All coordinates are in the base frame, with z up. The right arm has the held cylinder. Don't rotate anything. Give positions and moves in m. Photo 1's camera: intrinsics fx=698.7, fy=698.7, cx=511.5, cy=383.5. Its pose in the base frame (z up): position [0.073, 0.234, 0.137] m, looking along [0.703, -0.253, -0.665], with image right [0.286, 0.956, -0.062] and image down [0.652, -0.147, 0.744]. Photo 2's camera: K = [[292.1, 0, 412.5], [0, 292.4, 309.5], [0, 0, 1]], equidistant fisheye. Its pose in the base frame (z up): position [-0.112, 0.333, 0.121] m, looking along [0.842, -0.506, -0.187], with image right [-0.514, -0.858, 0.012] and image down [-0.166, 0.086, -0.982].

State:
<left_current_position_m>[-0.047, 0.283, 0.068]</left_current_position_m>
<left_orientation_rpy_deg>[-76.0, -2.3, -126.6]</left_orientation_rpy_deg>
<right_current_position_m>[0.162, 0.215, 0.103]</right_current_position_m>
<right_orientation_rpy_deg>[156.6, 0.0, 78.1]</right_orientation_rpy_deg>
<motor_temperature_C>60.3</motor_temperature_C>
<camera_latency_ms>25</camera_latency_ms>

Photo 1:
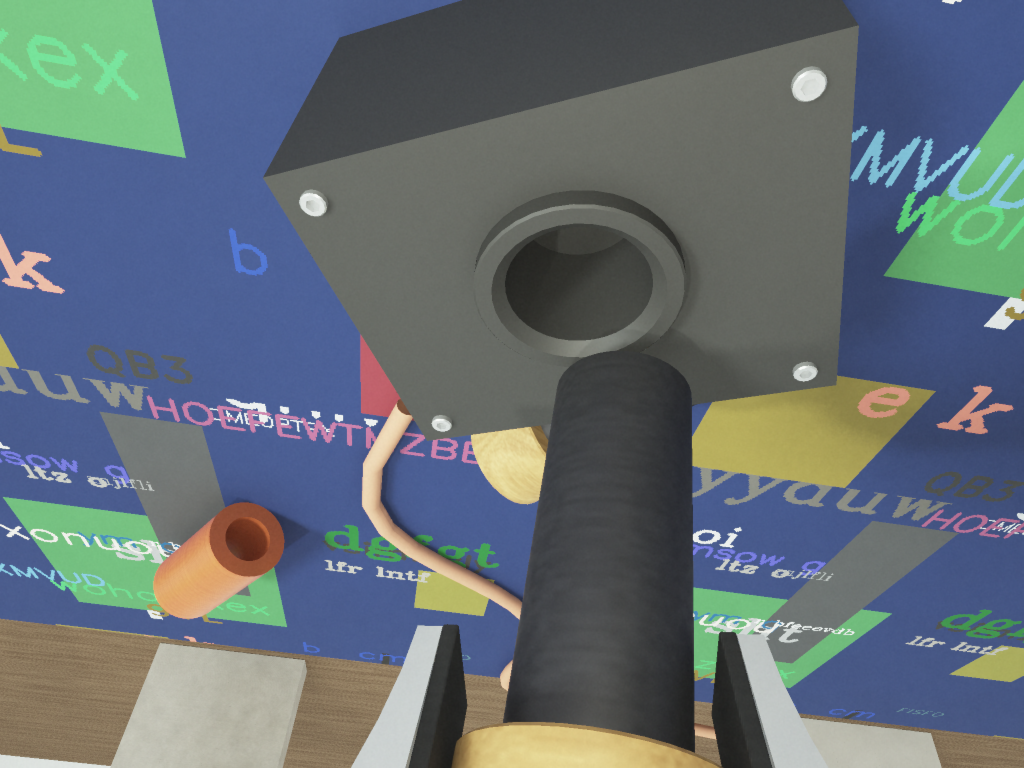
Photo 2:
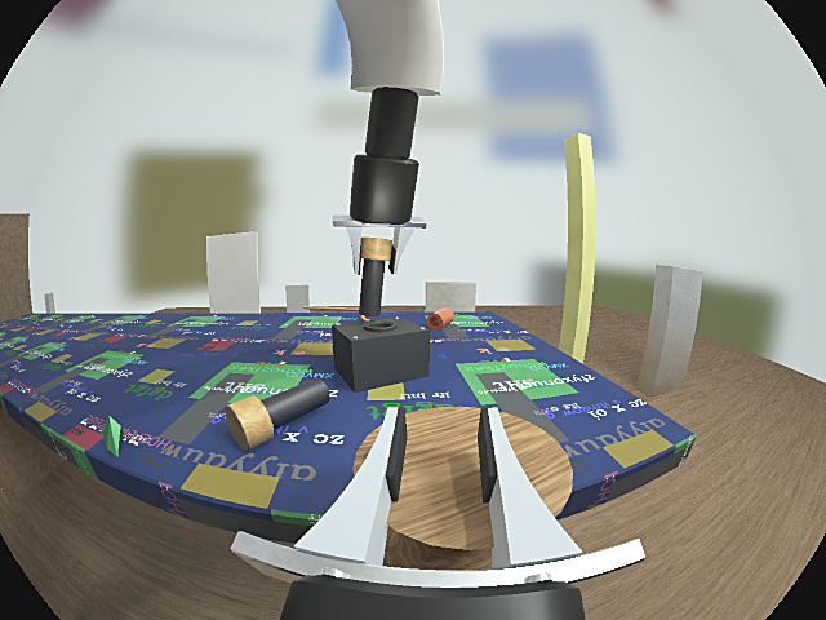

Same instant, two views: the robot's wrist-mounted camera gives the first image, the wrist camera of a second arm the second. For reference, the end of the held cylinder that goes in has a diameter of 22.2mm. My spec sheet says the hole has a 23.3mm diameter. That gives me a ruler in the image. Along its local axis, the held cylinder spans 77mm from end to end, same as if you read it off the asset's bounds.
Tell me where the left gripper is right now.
[-0.047, 0.283, 0.068]
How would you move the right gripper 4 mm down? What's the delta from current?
[0.000, 0.000, -0.004]
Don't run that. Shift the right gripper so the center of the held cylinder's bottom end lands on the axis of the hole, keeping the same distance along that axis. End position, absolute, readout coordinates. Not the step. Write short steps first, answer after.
Now at [0.162, 0.215, 0.103]
Move by [-0.017, -0.004, 0.000]
x: 0.162 - 0.017 = 0.145
y: 0.215 - 0.004 = 0.211
z: 0.103 + 0.000 = 0.103
Final answer: [0.145, 0.211, 0.103]
